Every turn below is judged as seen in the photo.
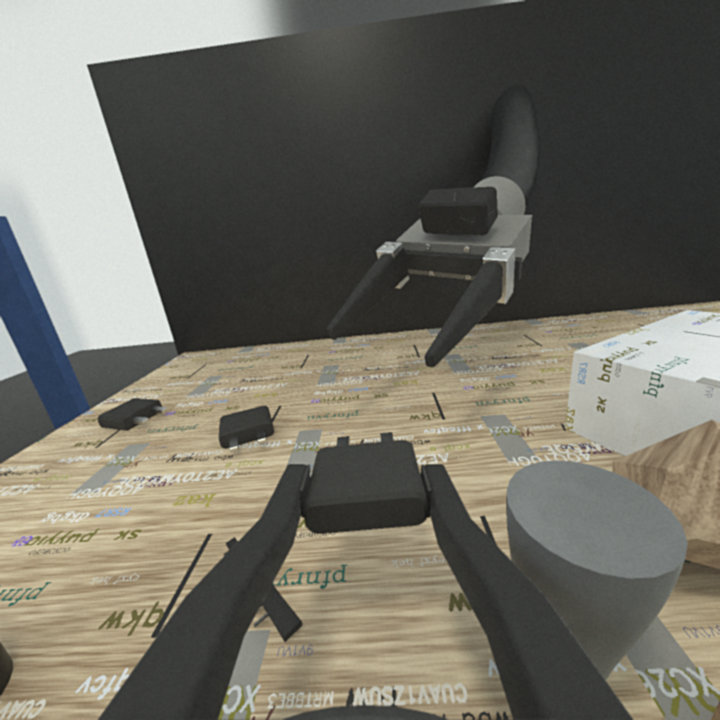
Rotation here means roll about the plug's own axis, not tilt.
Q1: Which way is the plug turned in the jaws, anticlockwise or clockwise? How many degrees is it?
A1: anticlockwise, 6.0°
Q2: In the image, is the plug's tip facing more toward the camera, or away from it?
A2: away
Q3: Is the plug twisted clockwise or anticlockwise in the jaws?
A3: anticlockwise
